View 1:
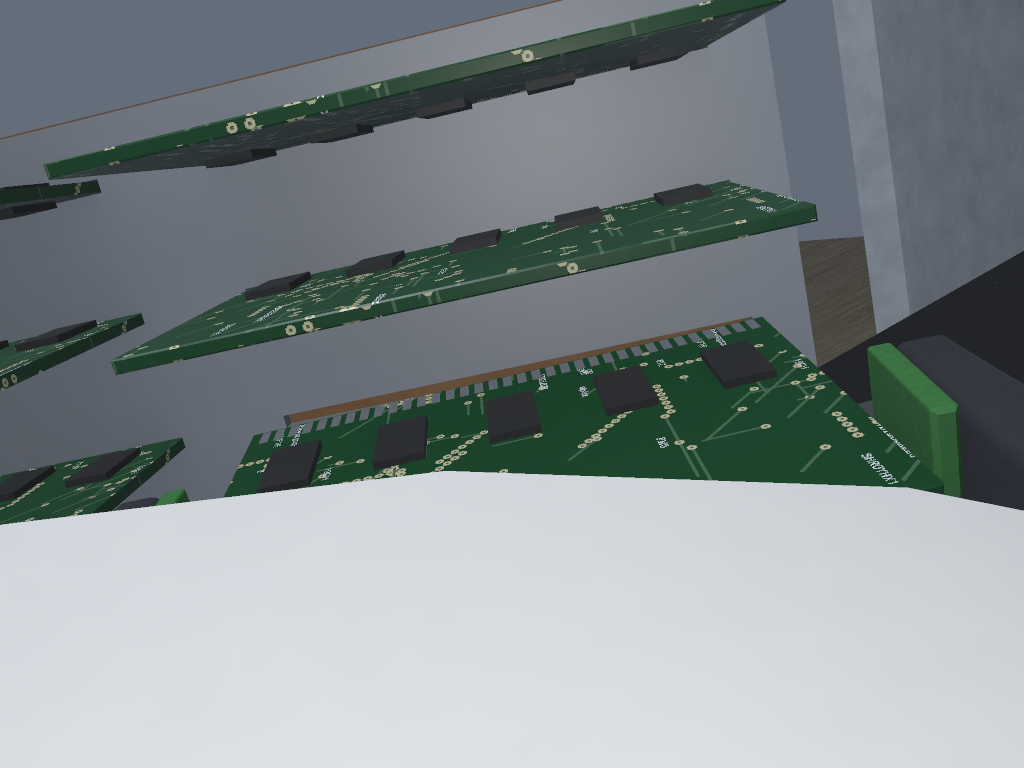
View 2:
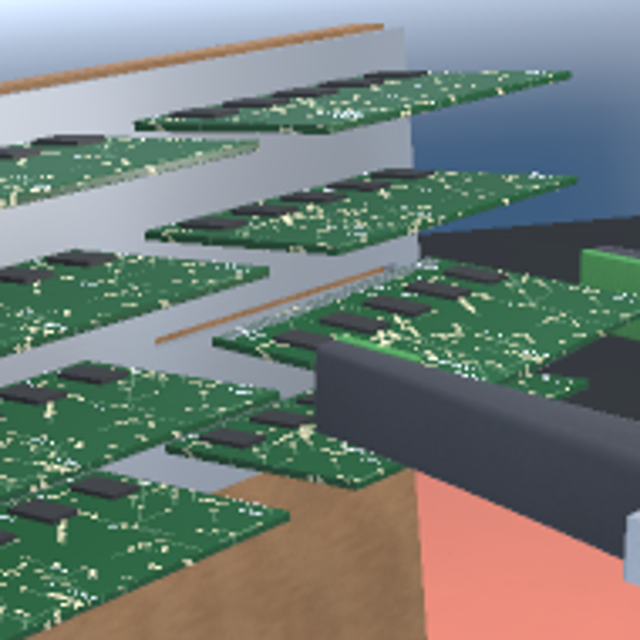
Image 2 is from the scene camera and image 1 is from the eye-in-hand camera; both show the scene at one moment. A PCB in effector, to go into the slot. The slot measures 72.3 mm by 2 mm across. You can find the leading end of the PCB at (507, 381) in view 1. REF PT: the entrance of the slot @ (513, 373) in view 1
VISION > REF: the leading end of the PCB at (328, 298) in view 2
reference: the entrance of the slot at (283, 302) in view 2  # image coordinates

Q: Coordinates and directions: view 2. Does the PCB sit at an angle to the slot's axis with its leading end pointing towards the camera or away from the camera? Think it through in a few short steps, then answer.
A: Leading end at (328, 298)
50 mm back along its center line: (563, 348)
If it were straight, that would be at (552, 320)
The difference has a component of 16.2 px away from the camera
At about 3.16 px/mm, that's 16.2 / 3.16 = 5.1 mm
Its rear end leans asin(5.1 / 50) = 6° that way, so its leading end points towards the camera
Answer: towards

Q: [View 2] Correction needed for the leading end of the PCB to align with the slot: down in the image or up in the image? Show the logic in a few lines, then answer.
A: Leading end at (328, 298), slot at (283, 302)
Gap along the axis ≈ 11.5 mm
Pushed straight in, it lands at (283, 293)
Its miss has a component of 9.3 px up in the image
Scale that way ≈ 5.08 px/mm
Offset = 9.3 / 5.08 = 1.8 mm
Answer: down

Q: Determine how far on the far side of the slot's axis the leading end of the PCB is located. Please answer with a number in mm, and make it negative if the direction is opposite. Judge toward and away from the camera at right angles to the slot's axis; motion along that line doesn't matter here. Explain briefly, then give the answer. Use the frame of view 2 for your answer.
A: View 2: leading end at (328, 298), slot at (283, 302)
View 1: leading end at (507, 381), slot at (513, 373)
Let g be the gap along the axis, d the offset away from view 2's camera, and s the offset downward in view 2
s ≈ -1.8 mm
In view 2 it looks 8.3 mm out along the axis: 0.76 g + 0.65 d = 8.3
In view 1 it looks -0.7 mm across the axis (right is positive): 1.0 d + 0.09 s = -0.7
Solving: g = 11.4 mm, d = -0.5 mm
Answer: -0.5

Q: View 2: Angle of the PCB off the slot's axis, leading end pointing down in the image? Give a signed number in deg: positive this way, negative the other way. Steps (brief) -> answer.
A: Leading end at (328, 298)
50 mm back along its center line: (563, 348)
If it were straight, that would be at (552, 320)
The difference has a component of 26.3 px down in the image
At about 5.76 px/mm, that's 26.3 / 5.76 = 4.6 mm
Its rear end leans asin(4.6 / 50) = 5° that way, so its leading end points up in the image
Answer: -5
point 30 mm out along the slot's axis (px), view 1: (504, 435)
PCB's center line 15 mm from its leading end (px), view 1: (514, 423)
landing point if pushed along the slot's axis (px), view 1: (510, 361)

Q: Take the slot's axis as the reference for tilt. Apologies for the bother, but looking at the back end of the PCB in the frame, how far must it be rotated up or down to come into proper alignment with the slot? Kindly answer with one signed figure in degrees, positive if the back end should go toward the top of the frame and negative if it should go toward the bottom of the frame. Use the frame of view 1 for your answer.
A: +6°

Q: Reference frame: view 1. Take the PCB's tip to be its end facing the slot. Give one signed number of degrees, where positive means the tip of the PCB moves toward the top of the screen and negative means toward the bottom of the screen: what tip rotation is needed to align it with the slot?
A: -6
